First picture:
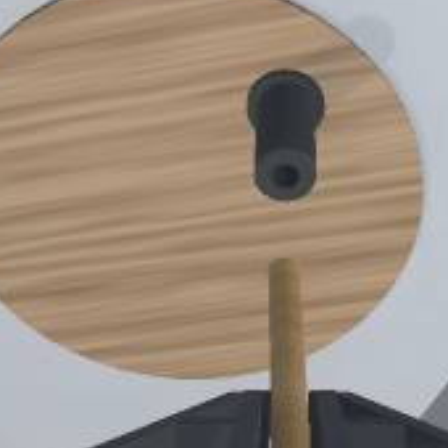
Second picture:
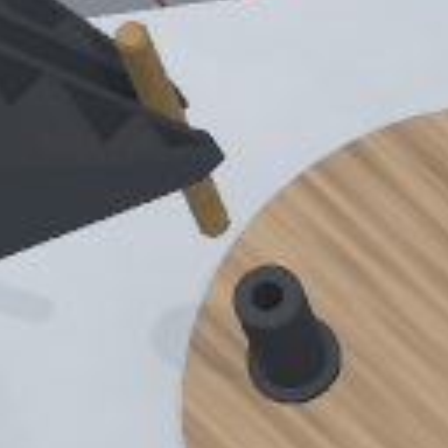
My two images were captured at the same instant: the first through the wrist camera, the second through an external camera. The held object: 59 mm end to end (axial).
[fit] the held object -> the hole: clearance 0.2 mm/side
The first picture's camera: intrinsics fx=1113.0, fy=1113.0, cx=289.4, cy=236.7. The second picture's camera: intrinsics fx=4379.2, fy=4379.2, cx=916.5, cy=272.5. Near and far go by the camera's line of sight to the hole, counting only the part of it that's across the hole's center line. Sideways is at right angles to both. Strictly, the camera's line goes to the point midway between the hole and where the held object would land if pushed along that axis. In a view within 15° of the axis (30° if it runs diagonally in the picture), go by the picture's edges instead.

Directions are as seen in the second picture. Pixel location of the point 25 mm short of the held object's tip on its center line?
(180, 147)
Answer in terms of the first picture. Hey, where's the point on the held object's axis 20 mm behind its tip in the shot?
(287, 357)
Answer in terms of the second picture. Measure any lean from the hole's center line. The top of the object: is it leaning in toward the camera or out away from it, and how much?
Out away from the camera, 2 degrees
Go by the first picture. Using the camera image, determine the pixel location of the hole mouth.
(285, 176)
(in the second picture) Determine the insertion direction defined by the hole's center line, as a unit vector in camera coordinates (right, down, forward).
[0.03, 0.41, 0.91]
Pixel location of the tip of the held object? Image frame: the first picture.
(283, 267)
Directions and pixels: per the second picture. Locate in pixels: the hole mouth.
(267, 295)
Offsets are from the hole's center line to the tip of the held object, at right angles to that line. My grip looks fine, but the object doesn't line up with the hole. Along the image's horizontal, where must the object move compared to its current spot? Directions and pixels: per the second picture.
To the right of it.
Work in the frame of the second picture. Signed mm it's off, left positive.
3 mm
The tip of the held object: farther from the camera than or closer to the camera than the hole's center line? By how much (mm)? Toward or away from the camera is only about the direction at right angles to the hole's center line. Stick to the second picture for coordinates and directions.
1 mm closer
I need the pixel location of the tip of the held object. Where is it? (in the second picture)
(215, 225)
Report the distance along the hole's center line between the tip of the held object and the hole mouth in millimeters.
30 mm
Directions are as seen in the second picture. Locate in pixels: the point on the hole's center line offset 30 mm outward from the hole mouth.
(232, 213)
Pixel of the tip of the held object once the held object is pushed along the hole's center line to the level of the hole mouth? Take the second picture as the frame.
(250, 307)
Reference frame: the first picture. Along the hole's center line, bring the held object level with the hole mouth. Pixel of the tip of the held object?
(284, 161)
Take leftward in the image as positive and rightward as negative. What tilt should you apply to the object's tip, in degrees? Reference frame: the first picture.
-2°
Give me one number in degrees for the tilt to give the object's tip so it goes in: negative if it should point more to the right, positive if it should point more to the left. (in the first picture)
-2°
